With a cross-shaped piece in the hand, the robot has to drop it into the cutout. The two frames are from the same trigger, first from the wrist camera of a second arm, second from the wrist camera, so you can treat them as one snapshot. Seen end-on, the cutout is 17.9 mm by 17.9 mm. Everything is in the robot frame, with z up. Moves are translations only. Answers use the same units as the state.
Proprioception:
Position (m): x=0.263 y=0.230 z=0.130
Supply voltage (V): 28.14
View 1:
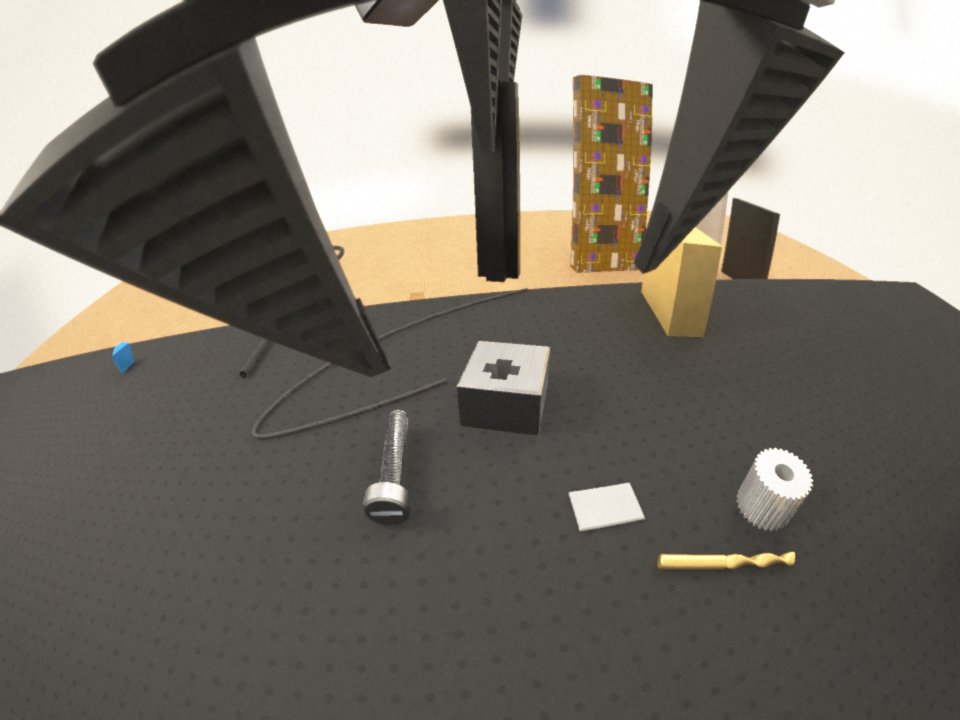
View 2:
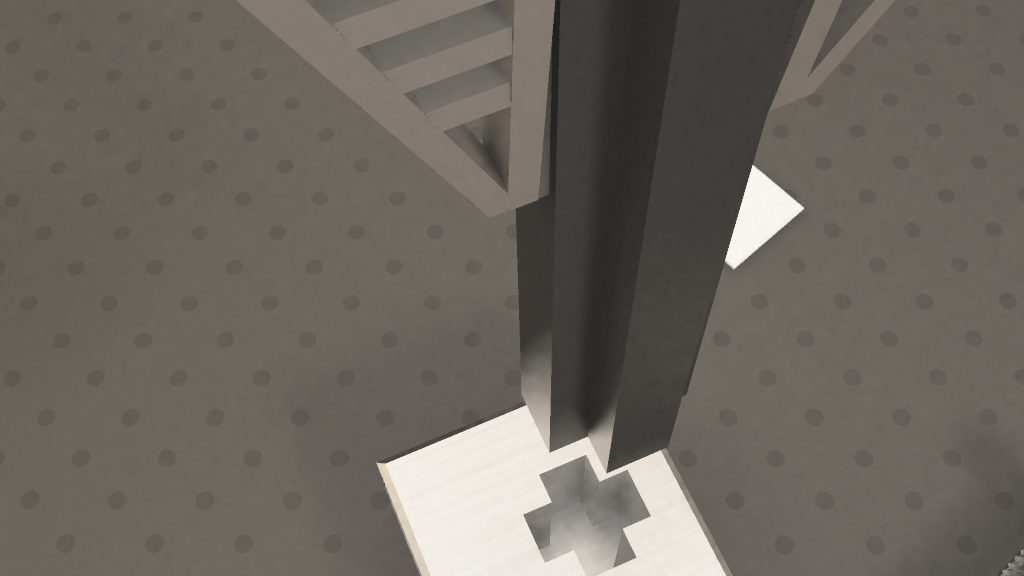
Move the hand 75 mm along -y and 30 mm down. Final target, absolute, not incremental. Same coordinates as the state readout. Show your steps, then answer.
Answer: Now at x=0.263 y=0.230 z=0.130
Move by x=0.000 y=-0.075 z=-0.030
x: 0.263 + 0.000 = 0.263
y: 0.230 - 0.075 = 0.155
z: 0.130 - 0.030 = 0.100
=> x=0.263 y=0.155 z=0.100
